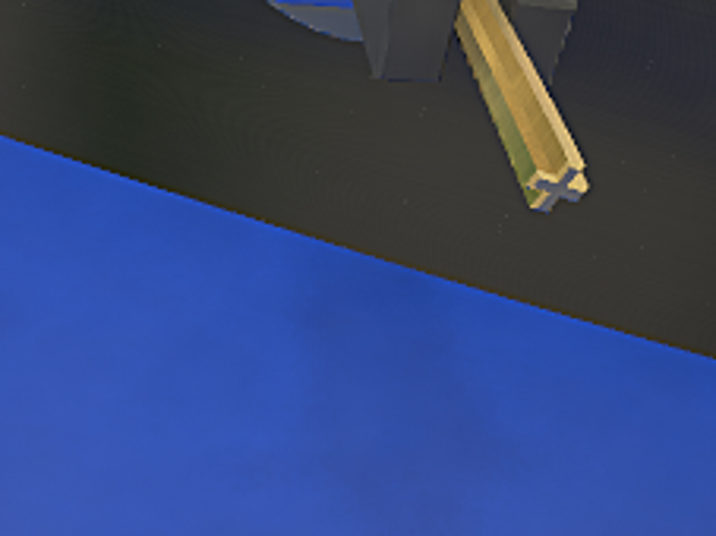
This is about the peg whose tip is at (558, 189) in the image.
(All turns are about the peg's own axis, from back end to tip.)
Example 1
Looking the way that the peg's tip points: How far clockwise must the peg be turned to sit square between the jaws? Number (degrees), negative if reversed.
17
